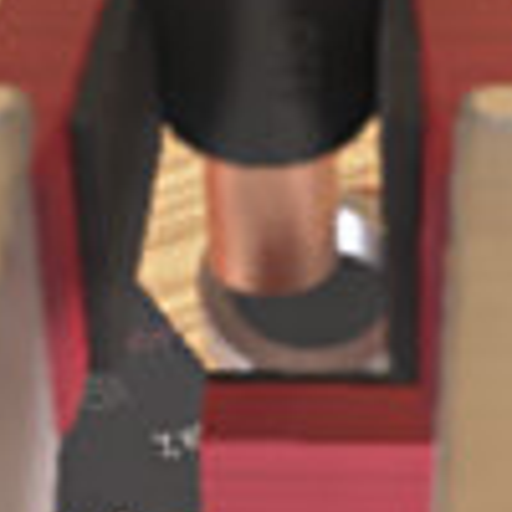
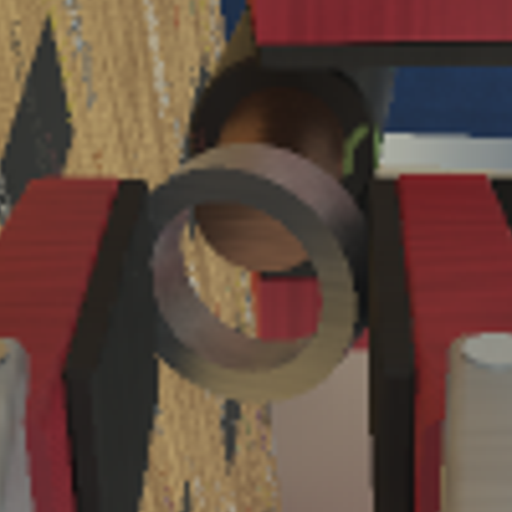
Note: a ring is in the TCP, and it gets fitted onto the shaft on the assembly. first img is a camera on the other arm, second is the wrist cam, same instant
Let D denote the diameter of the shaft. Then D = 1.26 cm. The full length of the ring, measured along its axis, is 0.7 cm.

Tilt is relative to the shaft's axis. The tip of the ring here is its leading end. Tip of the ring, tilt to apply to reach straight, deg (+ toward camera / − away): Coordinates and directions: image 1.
-15°
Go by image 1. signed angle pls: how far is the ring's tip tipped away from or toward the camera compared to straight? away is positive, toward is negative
-15°
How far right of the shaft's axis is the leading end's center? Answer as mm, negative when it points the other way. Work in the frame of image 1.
3.6
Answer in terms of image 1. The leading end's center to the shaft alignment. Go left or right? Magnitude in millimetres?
left, 3.6 mm
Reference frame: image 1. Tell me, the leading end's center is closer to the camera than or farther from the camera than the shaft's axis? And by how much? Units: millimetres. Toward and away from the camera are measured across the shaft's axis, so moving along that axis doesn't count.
closer, 0.7 mm
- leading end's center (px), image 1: (312, 277)
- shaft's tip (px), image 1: (273, 250)
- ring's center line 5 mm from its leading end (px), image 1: (313, 303)
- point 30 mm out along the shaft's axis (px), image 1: (280, 457)
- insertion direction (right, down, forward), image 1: [0.00, -0.83, -0.56]
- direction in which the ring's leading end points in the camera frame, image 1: [0.00, -0.65, -0.76]
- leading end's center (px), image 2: (263, 259)
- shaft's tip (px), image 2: (261, 209)
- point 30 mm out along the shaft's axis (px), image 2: (211, 357)
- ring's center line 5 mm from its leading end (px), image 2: (242, 281)
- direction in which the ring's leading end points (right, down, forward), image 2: [0.34, -0.38, 0.86]
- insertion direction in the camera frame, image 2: [0.08, -0.40, 0.91]
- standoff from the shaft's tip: 3.0 mm
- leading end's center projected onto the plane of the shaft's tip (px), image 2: (267, 246)
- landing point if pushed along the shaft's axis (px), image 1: (311, 254)
